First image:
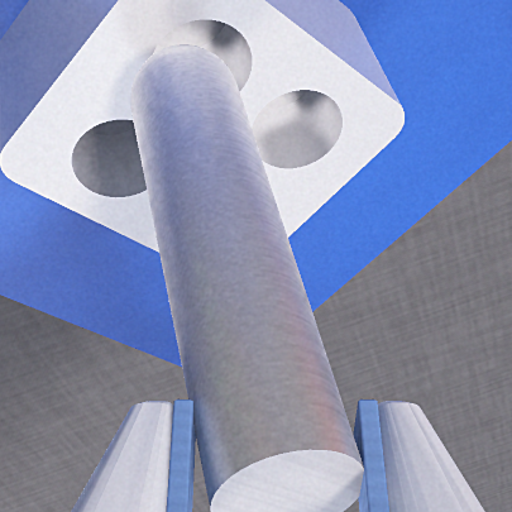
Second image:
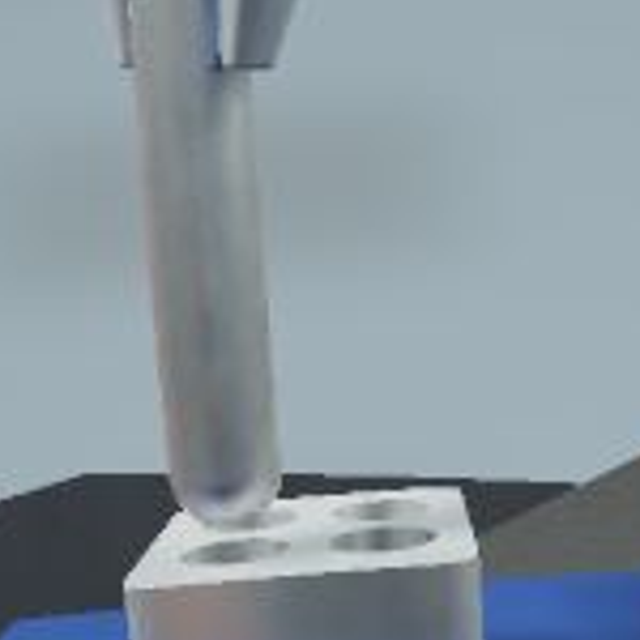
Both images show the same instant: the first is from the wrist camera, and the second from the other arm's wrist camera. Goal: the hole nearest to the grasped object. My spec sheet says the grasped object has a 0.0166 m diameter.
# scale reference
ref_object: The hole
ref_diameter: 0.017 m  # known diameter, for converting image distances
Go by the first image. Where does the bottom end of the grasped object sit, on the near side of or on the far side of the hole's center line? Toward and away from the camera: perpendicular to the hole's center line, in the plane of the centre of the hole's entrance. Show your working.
The first image: tip at (177, 71), hole at (201, 67)
The second image: tip at (231, 525), hole at (234, 551)
Let g be the gap along the axis, d the offset away from the first image's camera, and s the offset to the right in the first image
s ≈ -4.0 mm
In the first image it looks -0.4 mm out along the axis: 0.56 g + 0.83 d + 0.02 s = -0.4
In the second image it looks 3.9 mm out along the axis: 0.98 g + 0.16 d + 0.16 s = 3.9
Solving: g = 5.3 mm, d = -3.9 mm
Final answer: Near side

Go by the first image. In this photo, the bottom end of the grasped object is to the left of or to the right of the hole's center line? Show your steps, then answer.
Tip at (177, 71), hole at (201, 67)
Gap along the axis ≈ 5.3 mm
Pushed straight in, it lands at (172, 53)
Its miss has a component of 24.4 px left
Scale that way ≈ 6.14 px/mm
Offset = 24.4 / 6.14 = 4.0 mm
Final answer: Left

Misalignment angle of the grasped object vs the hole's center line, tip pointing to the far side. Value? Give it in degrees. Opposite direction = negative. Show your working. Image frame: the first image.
Tip at (177, 71)
50 mm back along its center line: (237, 299)
If it were straight, that would be at (238, 299)
The difference has a component of 0.4 px to the far side
At about 5.44 px/mm, that's 0.4 / 5.44 = 0.1 mm
Its tail end leans asin(0.1 / 50) = 0° that way
Final answer: 0

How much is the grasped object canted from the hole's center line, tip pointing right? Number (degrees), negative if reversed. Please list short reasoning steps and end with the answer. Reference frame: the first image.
Tip at (177, 71)
50 mm back along its center line: (237, 299)
If it were straight, that would be at (238, 299)
The difference has a component of 1.3 px left
At about 8.1 px/mm, that's 1.3 / 8.1 = 0.2 mm
Its tail end leans asin(0.2 / 50) = 0° that way
Final answer: 0
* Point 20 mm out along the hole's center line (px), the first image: (223, 141)
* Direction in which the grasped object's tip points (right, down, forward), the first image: [-0.20, -0.75, 0.63]
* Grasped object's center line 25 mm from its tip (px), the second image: (214, 358)
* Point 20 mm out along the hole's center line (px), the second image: (220, 423)
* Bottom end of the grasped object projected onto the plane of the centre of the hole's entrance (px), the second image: (235, 559)
